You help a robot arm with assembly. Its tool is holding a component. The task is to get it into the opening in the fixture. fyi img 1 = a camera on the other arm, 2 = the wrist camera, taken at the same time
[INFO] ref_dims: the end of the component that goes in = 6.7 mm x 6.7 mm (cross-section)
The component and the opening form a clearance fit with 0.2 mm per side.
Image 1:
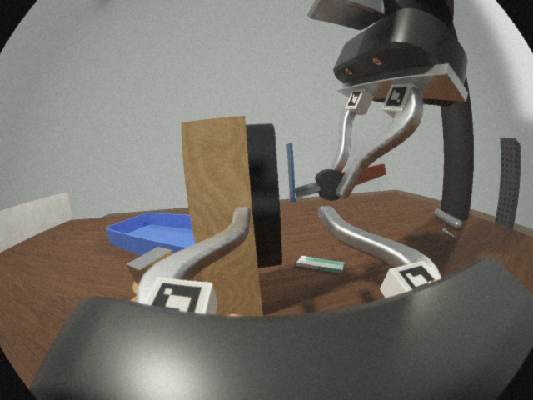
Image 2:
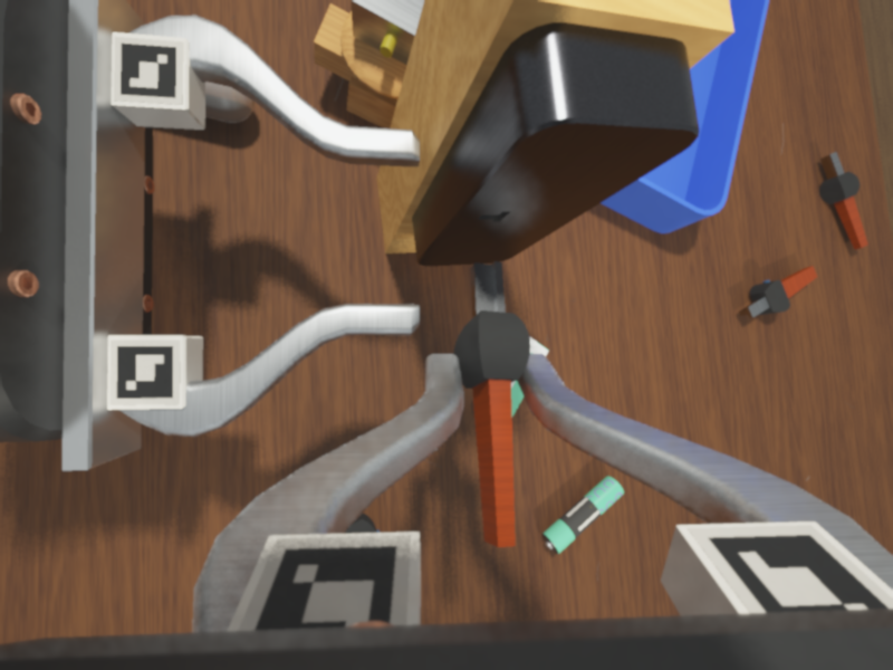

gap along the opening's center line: 11.9 mm
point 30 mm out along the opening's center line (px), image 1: (320, 186)
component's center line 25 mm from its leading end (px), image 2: (489, 361)
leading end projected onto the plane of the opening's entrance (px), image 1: (276, 195)
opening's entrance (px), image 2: (492, 216)
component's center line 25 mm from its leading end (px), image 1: (333, 183)
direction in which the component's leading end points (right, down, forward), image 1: [-0.96, 0.27, 0.08]
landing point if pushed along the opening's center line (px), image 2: (478, 221)

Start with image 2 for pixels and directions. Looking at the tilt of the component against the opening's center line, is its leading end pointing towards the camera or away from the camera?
away
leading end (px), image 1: (295, 193)

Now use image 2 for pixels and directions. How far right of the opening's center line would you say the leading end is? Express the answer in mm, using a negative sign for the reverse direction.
-3.6

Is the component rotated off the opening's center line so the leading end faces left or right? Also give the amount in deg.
4° right
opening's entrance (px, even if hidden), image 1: (275, 190)
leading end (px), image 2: (484, 266)
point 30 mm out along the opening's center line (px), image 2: (507, 334)
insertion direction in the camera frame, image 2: [-0.12, -0.99, 0.05]

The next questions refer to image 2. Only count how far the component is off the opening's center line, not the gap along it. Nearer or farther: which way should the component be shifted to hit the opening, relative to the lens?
Nearer

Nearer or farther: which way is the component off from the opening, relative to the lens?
Farther

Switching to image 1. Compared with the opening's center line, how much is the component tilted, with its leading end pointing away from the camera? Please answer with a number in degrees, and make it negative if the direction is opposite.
12

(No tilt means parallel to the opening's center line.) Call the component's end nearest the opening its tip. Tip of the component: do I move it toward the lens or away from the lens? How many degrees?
Toward the lens, 12°

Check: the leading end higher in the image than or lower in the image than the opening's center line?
lower

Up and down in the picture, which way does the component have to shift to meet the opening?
Up
